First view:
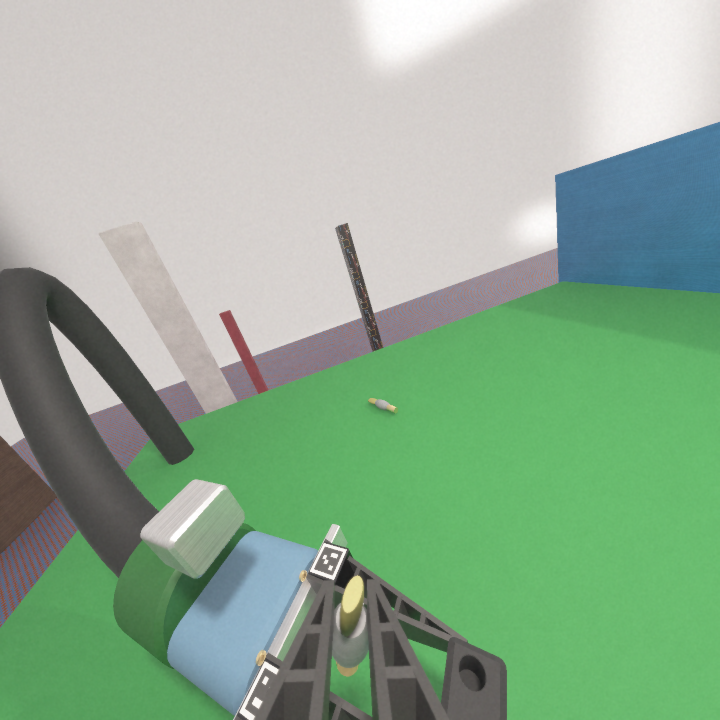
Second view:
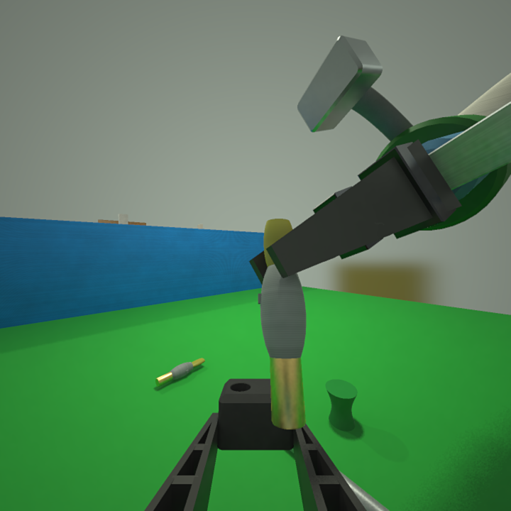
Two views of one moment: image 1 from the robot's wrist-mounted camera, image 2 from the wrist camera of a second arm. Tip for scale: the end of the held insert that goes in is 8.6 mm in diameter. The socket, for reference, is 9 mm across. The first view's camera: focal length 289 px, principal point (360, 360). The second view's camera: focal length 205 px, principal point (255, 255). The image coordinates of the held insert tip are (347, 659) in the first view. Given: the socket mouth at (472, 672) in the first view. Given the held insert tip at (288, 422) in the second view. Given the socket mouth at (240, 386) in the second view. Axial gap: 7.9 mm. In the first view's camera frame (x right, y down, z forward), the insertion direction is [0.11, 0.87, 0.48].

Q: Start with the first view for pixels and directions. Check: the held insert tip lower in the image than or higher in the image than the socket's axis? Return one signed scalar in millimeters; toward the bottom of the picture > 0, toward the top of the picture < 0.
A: -2.6

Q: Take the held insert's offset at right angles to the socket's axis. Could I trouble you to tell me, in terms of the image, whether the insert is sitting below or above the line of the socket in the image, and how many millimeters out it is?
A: Above, 2.6 mm

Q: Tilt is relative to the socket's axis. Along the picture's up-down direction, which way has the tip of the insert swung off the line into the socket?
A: Upward

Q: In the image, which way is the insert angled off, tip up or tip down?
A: Tip up

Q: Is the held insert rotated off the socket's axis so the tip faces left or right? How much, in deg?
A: left, 9.1°

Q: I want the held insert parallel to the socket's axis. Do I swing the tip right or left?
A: right
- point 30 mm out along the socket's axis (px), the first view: (479, 638)
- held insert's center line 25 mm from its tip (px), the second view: (283, 319)
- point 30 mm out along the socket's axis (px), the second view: (241, 316)
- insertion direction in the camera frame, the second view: [0.00, 0.98, -0.20]
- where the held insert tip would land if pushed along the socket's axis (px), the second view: (289, 459)
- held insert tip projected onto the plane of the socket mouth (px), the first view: (350, 667)
